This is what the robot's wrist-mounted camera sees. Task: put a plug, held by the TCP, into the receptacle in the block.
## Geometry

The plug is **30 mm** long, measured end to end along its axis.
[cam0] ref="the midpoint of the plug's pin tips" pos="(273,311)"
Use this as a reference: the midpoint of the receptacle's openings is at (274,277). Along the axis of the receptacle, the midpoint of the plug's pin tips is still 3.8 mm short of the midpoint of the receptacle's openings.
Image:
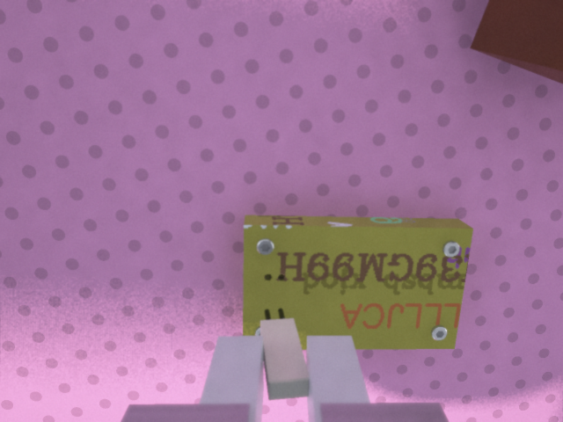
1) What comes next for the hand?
Swing the plug's tail end 4 deg left and 2 deg closer to the camera, pivoting on its tip. Move the plug 0.1 cm right and 0.7 cm closer to the camera. Then push it straight in.
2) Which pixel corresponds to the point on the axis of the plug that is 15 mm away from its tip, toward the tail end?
(280,345)
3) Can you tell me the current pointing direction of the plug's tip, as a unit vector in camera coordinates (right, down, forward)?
[-0.14, -0.30, 0.94]
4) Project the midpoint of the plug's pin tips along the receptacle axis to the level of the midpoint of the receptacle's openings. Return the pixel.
(273,303)
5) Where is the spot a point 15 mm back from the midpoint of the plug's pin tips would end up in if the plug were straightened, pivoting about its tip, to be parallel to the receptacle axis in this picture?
(275,343)
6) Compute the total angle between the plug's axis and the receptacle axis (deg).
5
